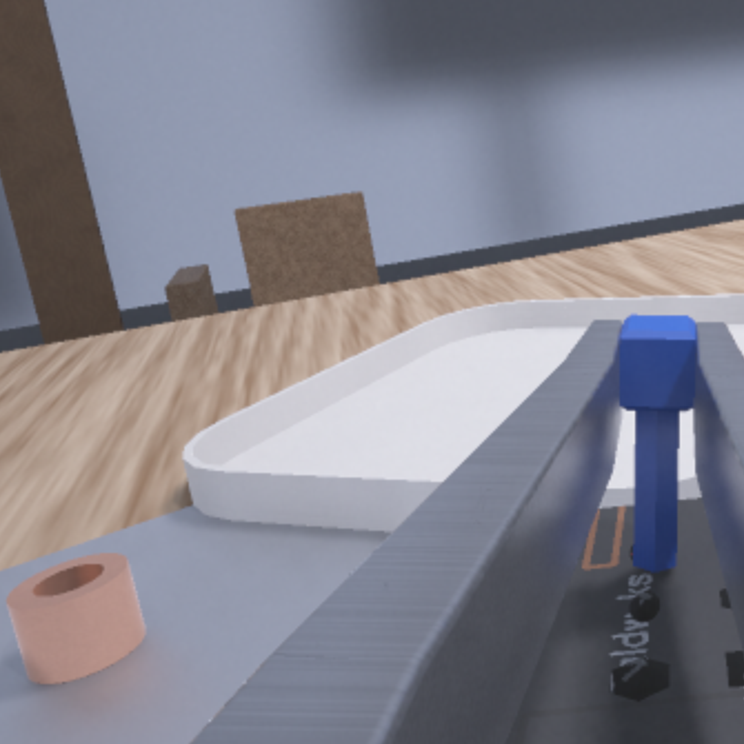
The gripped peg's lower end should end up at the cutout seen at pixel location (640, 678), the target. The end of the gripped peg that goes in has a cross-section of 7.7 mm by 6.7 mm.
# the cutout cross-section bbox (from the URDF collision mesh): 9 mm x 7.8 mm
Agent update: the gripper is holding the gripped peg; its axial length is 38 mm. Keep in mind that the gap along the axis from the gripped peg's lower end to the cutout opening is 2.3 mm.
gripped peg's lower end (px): [655, 559]
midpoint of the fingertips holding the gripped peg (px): [658, 371]
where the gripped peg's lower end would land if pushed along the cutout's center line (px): [656, 573]

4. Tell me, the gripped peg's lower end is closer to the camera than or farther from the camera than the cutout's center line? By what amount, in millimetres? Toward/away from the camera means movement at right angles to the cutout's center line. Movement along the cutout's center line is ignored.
farther, 25.0 mm

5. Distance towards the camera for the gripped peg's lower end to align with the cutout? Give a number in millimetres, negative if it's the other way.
25.0

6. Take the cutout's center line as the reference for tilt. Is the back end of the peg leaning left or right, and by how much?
Right, 7°

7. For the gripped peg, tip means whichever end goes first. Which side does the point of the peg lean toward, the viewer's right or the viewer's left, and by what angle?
The viewer's left, 7°
